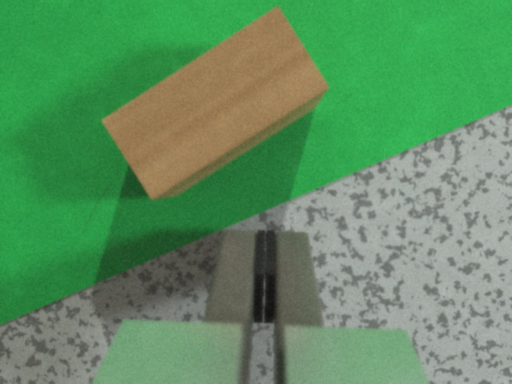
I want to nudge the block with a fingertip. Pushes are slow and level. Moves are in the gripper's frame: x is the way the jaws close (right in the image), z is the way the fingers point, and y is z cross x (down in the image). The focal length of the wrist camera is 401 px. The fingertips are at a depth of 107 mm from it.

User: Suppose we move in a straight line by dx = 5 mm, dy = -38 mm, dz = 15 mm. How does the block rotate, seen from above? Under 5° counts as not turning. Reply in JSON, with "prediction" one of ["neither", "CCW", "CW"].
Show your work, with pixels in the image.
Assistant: The push goes from (265, 252) to (288, 98).
In the image, it goes mostly up.
The center of mass is at (220, 113).
The push's line passes right of the center of mass.
Pushing up, right of the center of mass, turns it counterclockwise.
Answer: {"prediction": "CCW"}
